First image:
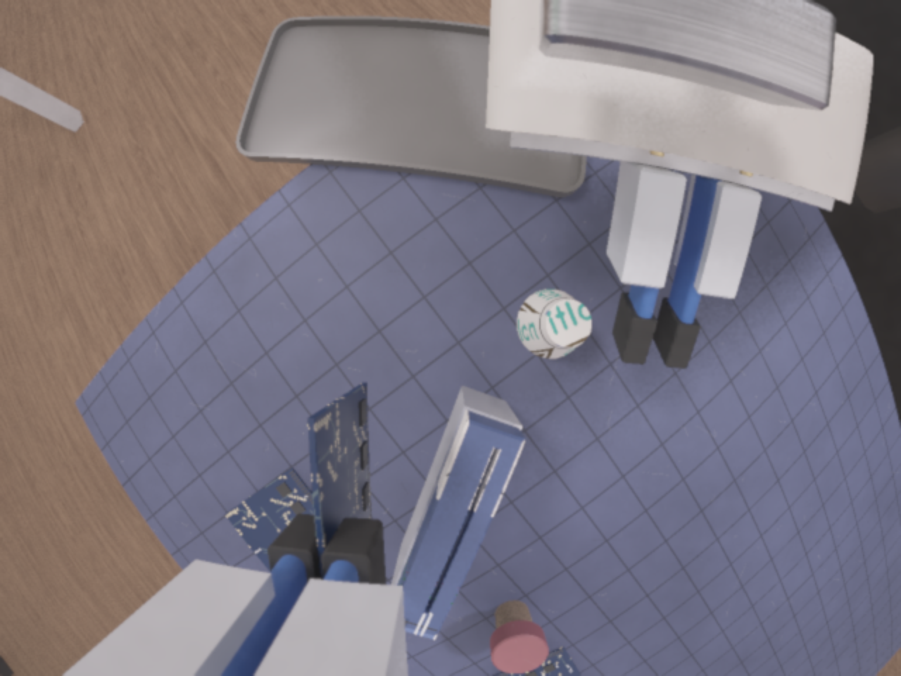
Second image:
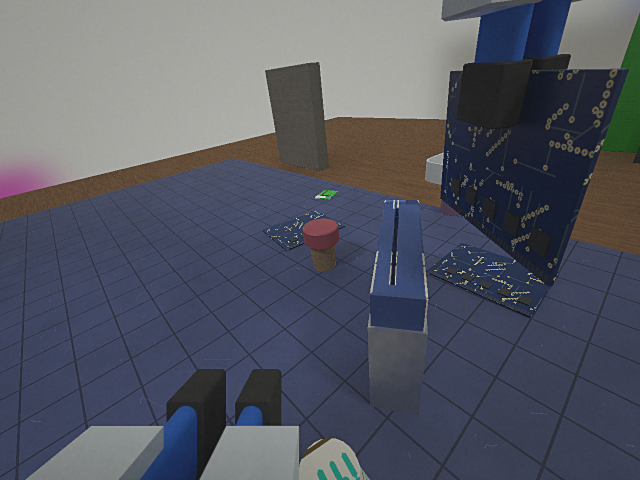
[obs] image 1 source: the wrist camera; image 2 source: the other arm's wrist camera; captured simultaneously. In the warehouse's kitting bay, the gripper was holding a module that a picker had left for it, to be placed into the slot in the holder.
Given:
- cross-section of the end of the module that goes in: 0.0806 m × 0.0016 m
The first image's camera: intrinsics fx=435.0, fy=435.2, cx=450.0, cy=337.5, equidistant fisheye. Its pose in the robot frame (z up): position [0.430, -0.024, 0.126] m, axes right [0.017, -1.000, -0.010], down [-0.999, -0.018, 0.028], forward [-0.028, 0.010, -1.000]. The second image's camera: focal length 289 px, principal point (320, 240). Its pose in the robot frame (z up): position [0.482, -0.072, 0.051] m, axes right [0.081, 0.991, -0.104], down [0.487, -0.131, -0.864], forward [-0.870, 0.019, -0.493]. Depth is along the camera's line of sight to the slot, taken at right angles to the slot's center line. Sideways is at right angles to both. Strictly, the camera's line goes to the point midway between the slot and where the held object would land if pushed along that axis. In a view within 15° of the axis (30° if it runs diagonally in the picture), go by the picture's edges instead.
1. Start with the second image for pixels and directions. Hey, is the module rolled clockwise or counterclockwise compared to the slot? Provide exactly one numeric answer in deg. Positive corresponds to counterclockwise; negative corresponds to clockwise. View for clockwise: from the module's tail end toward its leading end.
20
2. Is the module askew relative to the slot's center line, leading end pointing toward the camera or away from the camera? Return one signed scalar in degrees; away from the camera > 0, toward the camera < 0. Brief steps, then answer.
If it were straight, the module would be seen about 63° from end-on
It's seen about 61° from end-on
Its tail end leans 63 - 61 = 2° toward the camera, so its leading end points away from the camera
Answer: 2
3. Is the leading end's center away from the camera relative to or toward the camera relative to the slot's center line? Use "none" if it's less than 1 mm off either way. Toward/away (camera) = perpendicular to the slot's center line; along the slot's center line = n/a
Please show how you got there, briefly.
The second image: leading end at (481, 231), slot at (395, 238)
The first image: leading end at (368, 493), slot at (459, 539)
Let g be the gap along the axis, d the offset away from the second image's camera, and s the offset to the right in the second image
s ≈ 39.9 mm
In the second image it looks 4.2 mm out along the axis: 0.87 g + 0.49 d - 0.07 s = 4.2
In the first image it looks -16.5 mm out along the axis: 0.47 g + 0.78 d - 0.42 s = -16.5
Solving: g = 11.9 mm, d = -6.8 mm
Answer: Toward
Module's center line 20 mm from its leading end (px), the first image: (359, 515)
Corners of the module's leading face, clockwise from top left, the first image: (362, 387), (367, 387), (376, 583), (372, 582)
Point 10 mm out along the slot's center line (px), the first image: (459, 551)
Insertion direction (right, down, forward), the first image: [0.01, -0.03, 1.00]
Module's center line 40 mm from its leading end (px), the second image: (496, 142)
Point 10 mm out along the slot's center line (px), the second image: (395, 221)
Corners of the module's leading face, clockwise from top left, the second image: (441, 199), (444, 199), (548, 283), (544, 283)
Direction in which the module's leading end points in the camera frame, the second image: [0.14, 0.85, 0.51]
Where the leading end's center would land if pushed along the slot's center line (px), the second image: (477, 252)
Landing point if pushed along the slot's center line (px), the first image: (374, 482)
